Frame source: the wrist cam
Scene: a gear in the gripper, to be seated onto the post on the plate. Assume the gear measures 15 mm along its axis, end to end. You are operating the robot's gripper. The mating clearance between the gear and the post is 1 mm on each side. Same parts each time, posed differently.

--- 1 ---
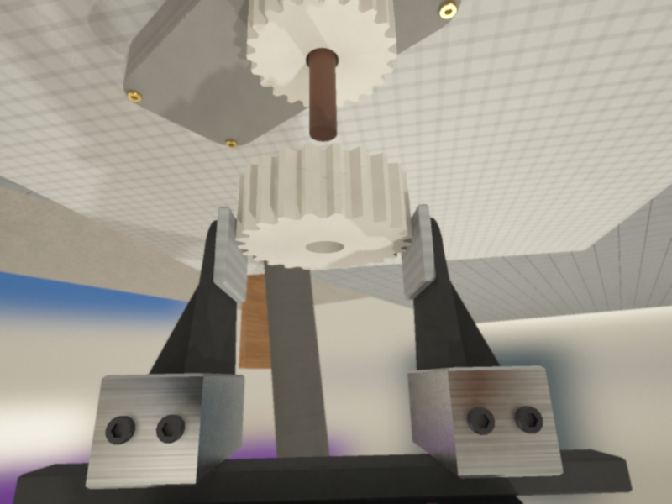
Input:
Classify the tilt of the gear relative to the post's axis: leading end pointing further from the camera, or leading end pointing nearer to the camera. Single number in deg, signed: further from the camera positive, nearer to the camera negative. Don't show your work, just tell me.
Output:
0

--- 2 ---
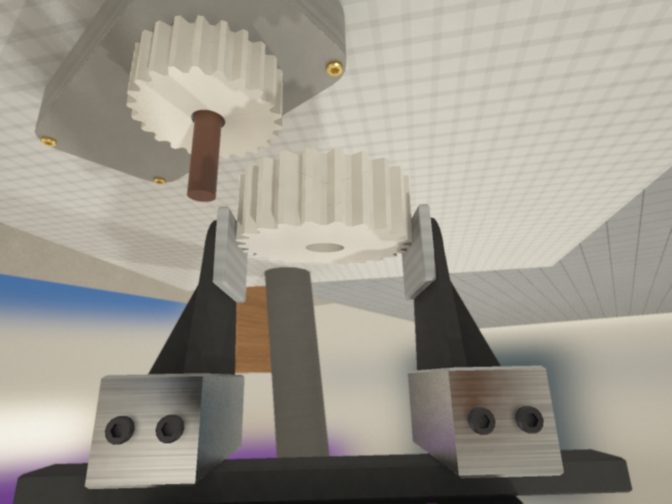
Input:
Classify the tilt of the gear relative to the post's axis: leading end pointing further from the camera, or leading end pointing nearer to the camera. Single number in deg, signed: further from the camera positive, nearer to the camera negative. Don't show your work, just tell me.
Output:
-4

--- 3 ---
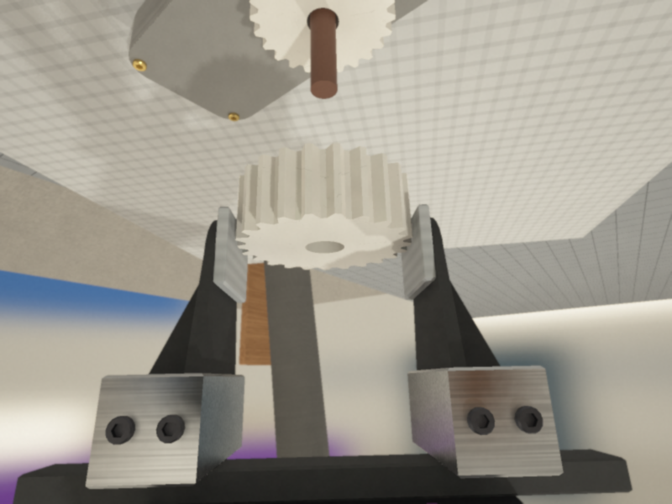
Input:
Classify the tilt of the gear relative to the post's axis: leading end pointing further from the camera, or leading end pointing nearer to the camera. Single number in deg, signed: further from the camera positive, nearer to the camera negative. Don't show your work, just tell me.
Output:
0

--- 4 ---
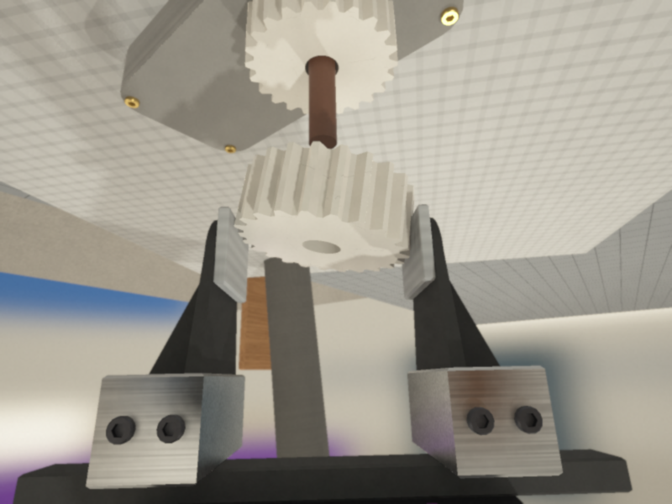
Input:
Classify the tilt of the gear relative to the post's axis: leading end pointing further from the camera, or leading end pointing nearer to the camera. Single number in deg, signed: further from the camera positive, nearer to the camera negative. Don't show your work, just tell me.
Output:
0

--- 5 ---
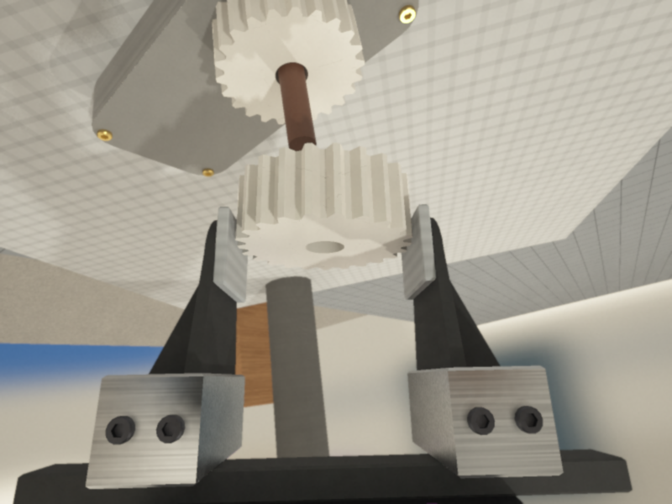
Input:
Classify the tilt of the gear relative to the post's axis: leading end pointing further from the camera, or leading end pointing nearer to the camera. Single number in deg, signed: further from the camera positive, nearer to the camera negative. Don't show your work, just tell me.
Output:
-3

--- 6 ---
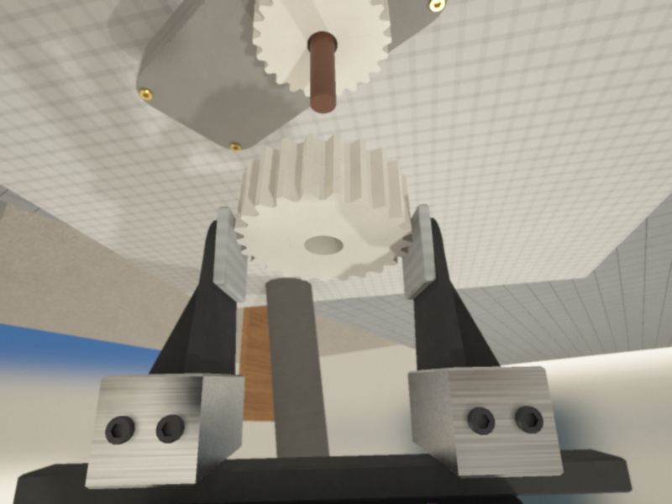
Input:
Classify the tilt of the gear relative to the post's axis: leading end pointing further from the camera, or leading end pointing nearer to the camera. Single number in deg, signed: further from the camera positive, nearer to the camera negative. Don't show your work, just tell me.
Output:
3

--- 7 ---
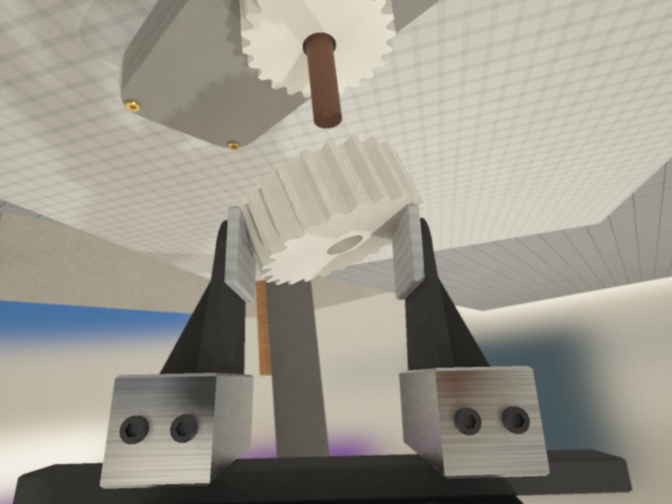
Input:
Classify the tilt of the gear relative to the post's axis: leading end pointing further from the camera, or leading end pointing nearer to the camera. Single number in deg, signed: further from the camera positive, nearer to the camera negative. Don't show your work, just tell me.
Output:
0

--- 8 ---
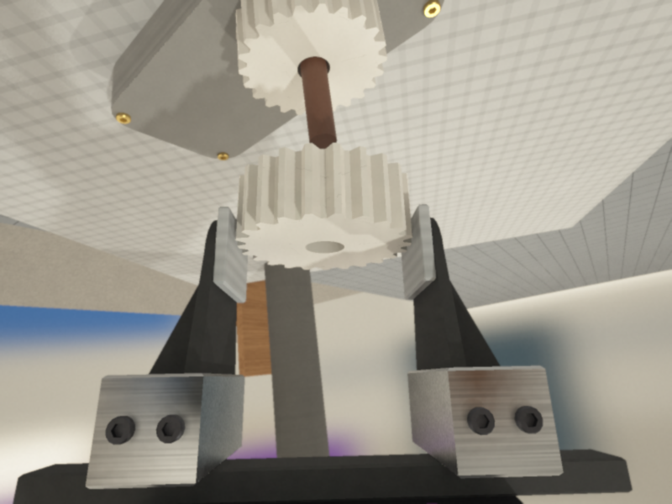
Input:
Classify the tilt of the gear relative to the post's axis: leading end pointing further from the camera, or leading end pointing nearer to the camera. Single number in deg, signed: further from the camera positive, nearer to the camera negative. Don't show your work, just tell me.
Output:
0
